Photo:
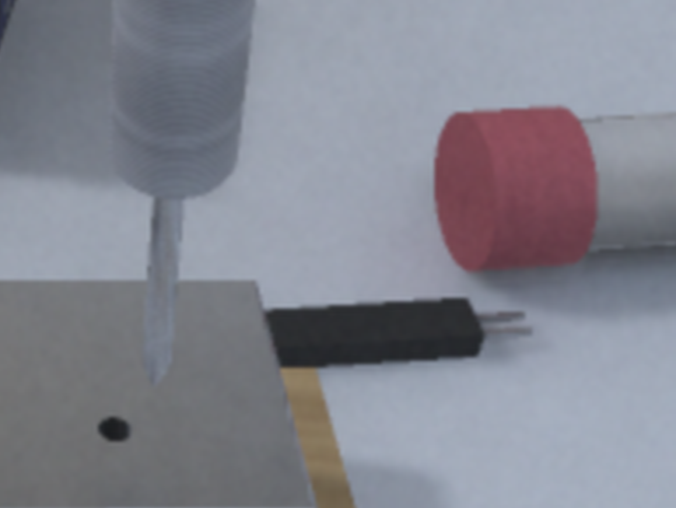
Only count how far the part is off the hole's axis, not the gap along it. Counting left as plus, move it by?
2.7 mm
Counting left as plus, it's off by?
-2.7 mm
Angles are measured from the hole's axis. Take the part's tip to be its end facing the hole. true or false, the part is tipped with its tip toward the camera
false
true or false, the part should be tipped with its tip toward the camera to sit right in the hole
true
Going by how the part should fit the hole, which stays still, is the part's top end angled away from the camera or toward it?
The top end is angled 12 degrees toward the camera.
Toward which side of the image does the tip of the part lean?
Right
